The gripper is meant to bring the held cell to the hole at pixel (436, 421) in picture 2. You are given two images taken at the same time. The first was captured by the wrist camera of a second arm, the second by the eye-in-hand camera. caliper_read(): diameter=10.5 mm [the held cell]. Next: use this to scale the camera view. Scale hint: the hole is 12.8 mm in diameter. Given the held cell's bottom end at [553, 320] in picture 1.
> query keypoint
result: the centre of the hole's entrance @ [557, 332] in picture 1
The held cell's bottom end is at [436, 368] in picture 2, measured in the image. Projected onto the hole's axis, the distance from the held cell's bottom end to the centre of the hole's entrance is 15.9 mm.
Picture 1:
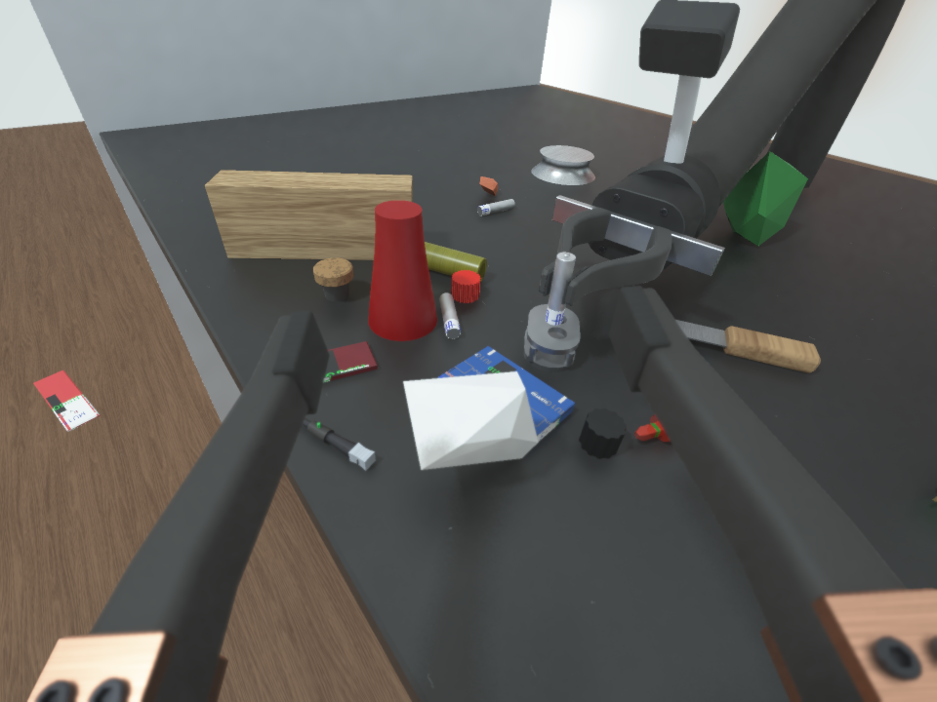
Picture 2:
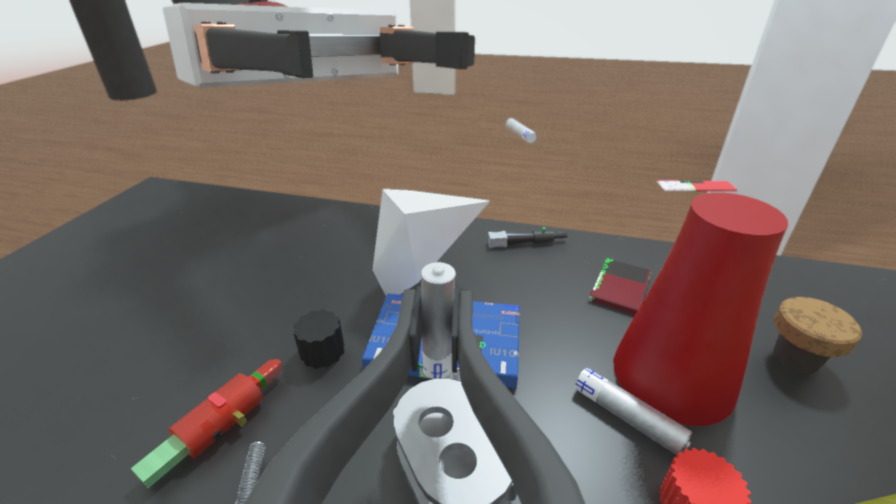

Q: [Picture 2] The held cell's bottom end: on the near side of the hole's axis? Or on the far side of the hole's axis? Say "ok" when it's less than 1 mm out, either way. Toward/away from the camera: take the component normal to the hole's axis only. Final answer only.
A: Far side

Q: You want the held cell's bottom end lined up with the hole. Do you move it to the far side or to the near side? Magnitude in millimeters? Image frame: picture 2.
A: Near side, 11 mm

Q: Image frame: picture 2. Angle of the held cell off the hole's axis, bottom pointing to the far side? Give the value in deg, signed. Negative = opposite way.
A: 0.3
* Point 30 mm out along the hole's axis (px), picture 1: [566, 294]
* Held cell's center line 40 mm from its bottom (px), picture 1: [565, 262]
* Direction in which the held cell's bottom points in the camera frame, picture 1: [-0.02, 0.78, 0.63]
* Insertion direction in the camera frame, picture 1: [-0.04, 0.76, 0.64]
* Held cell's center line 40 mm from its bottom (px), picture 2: [438, 281]
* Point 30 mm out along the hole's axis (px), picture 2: [434, 364]
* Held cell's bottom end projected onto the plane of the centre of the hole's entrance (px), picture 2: [437, 396]
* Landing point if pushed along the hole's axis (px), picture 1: [549, 340]
